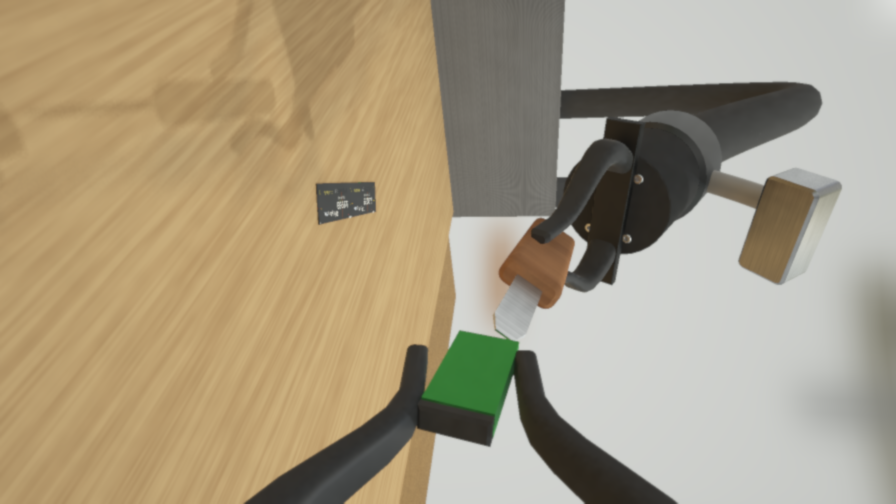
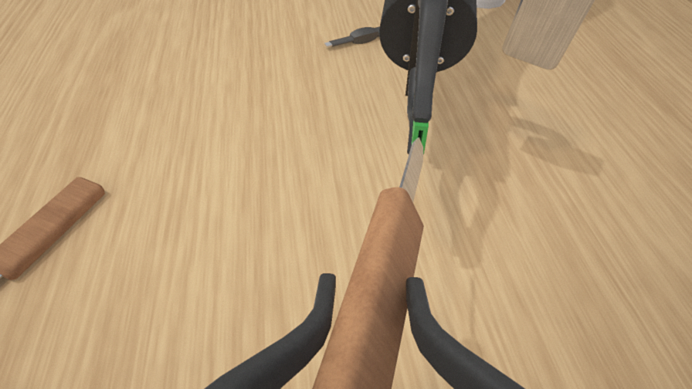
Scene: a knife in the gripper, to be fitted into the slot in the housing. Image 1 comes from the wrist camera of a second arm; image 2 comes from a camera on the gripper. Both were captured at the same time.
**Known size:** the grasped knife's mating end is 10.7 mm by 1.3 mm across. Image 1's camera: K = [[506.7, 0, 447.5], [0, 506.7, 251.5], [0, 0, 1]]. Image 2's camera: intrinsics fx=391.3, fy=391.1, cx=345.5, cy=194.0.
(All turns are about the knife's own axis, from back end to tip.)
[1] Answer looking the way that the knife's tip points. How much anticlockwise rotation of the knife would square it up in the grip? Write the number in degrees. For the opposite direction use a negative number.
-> -28
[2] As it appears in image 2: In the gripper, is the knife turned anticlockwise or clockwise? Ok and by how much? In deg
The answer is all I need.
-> anticlockwise, 28°
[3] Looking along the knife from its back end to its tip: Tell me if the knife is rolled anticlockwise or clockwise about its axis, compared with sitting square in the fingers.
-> anticlockwise
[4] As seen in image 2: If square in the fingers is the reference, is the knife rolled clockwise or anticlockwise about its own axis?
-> anticlockwise
